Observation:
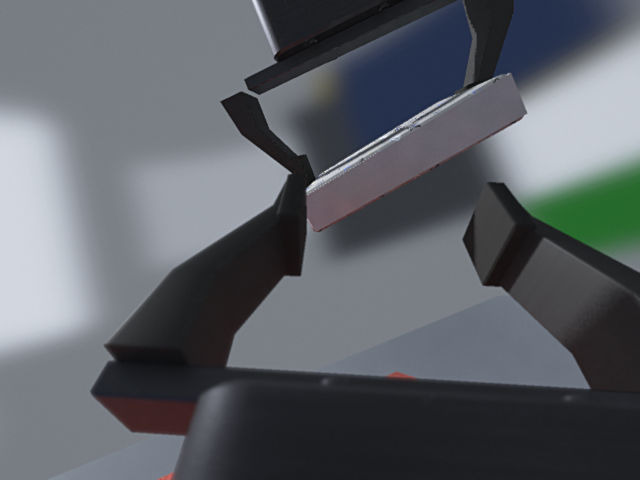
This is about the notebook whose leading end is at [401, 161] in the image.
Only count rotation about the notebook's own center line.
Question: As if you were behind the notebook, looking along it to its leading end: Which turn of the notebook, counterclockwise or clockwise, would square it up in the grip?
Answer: counterclockwise
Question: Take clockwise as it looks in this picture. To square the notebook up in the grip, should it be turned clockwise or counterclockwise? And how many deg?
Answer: clockwise, 10°
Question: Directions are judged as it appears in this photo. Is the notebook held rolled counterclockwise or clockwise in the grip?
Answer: counterclockwise
